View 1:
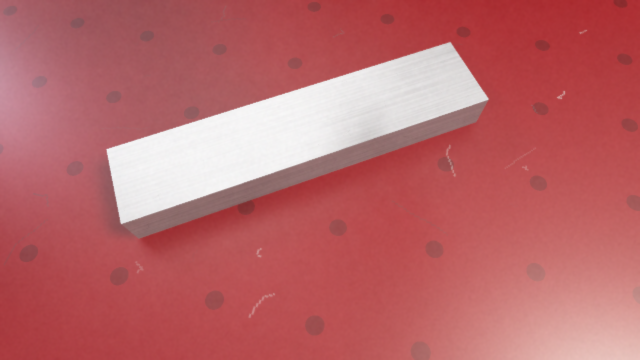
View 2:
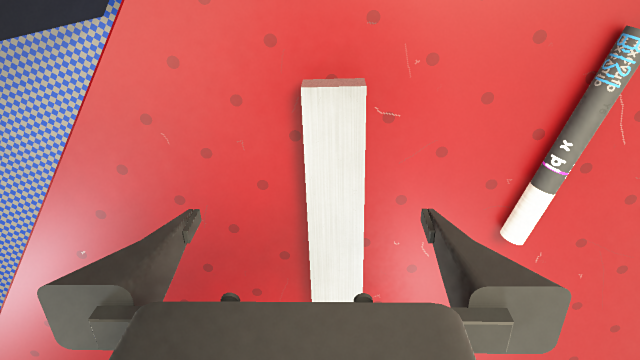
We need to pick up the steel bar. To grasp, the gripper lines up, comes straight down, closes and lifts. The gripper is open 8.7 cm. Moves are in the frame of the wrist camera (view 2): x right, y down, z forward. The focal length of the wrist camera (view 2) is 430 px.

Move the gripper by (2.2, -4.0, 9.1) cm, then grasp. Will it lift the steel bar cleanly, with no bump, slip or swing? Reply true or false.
false
